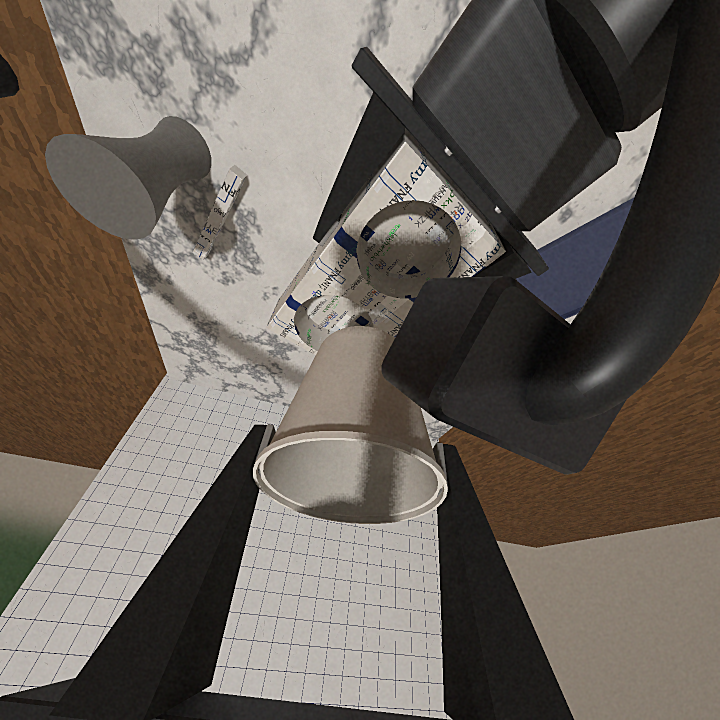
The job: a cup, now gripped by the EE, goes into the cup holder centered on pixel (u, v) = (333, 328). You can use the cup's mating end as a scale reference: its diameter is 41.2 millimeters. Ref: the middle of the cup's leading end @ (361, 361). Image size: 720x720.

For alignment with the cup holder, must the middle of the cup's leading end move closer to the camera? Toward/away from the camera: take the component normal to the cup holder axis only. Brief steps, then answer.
Leading end at (361, 361), cup holder at (333, 328)
Gap along the axis ≈ 42.6 mm
Pushed straight in, it lands at (367, 305)
Its miss has a component of 28.2 px closer to the camera
Scale that way ≈ 1.3 px/mm
Offset = 28.2 / 1.3 = 21.7 mm
Final answer: no

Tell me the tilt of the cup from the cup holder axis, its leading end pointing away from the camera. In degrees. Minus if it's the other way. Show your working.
Leading end at (361, 361)
50 mm back along its center line: (351, 462)
If it were straight, that would be at (350, 468)
The difference has a component of 5.3 px closer to the camera
At about 1.15 px/mm, that's 5.3 / 1.15 = 4.6 mm
Its rear end leans asin(4.6 / 50) = 5° that way, so its leading end points farther from the camera
Final answer: 5
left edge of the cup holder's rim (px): (293, 321)
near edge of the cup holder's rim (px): (337, 295)
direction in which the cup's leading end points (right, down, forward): [0.07, -0.68, 0.73]
